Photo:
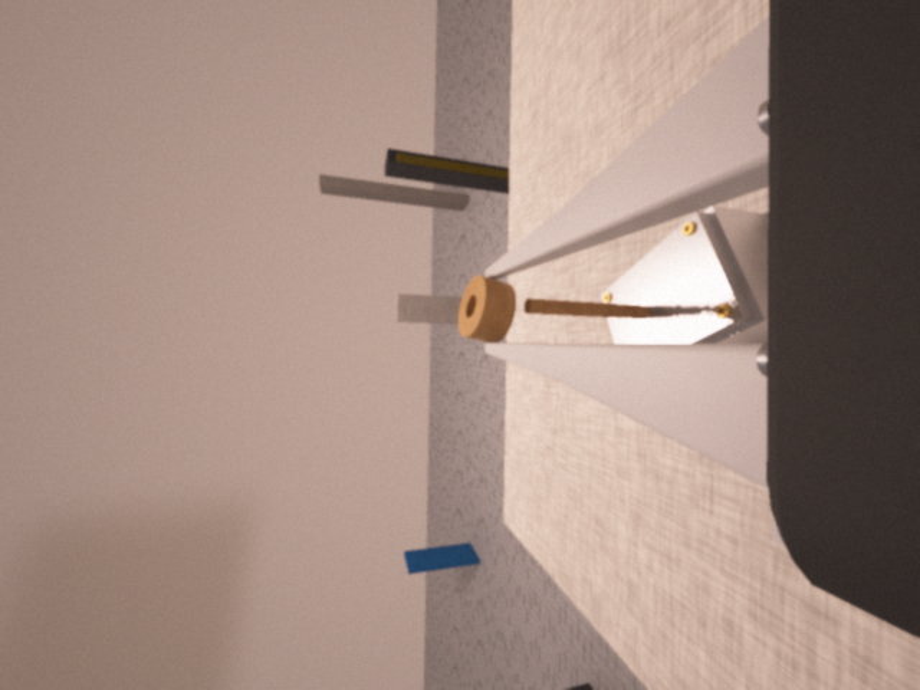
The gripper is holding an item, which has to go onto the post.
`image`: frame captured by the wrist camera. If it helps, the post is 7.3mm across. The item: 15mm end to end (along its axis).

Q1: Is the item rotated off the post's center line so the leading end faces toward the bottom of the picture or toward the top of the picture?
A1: Down
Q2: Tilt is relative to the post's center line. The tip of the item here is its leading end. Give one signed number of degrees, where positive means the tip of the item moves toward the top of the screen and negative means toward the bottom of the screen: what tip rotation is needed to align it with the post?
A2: 10
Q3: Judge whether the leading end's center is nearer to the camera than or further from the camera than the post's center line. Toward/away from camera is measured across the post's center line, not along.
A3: Further
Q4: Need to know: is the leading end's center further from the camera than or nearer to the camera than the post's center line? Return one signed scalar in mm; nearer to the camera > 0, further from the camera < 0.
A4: -3.4
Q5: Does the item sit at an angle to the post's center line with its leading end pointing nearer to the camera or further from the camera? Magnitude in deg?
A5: Further, 5°
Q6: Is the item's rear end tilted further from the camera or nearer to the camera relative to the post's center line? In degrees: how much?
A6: Nearer, 5°
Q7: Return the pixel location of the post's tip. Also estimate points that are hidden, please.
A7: (527, 306)
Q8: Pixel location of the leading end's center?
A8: (500, 313)
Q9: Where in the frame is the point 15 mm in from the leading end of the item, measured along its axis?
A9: (471, 306)
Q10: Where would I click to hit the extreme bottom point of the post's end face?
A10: (526, 313)
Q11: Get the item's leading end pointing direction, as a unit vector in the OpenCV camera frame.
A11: [0.91, 0.19, 0.36]
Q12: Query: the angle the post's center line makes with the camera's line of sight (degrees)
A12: 64°
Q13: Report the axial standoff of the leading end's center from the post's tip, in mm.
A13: 12.0 mm
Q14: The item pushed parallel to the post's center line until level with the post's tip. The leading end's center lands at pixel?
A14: (523, 314)
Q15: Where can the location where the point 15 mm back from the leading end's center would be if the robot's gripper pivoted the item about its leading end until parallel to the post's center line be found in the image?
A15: (470, 312)
